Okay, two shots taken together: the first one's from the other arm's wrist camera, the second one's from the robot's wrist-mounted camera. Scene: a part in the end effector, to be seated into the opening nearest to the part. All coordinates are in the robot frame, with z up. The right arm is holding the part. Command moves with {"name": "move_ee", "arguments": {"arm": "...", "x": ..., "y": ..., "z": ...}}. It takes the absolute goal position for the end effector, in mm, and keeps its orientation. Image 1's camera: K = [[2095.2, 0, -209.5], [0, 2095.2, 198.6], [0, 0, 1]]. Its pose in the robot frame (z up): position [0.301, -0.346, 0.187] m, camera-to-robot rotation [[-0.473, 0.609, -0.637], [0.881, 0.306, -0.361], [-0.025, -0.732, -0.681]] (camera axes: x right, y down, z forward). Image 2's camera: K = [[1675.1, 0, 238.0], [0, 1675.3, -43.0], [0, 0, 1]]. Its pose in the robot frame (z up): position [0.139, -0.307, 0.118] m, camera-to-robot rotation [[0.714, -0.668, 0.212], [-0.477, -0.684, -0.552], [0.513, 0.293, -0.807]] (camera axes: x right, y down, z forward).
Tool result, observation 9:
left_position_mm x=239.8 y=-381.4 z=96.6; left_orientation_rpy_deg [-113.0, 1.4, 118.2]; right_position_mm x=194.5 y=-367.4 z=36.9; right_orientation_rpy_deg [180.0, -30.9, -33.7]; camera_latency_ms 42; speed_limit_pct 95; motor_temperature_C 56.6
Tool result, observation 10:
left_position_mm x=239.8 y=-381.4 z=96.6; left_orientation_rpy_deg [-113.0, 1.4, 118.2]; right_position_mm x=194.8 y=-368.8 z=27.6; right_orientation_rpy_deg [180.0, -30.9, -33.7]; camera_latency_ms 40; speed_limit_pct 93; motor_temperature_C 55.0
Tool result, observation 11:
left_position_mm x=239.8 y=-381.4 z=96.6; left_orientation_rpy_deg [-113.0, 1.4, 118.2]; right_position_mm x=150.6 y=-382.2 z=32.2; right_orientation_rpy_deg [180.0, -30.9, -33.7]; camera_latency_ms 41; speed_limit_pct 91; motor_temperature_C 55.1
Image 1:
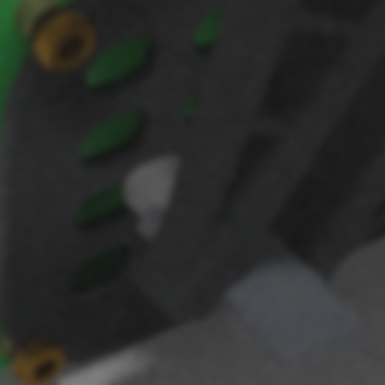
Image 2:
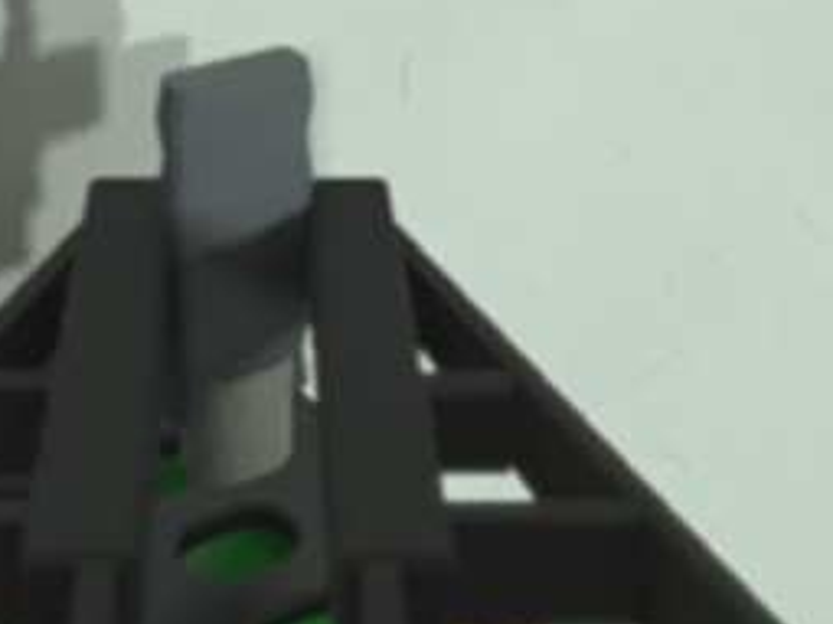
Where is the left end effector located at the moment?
x=239.8 y=-381.4 z=96.6
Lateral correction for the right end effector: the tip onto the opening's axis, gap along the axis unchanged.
{"name": "move_ee", "arguments": {"arm": "right", "x": 150.6, "y": -382.2, "z": 32.4}}
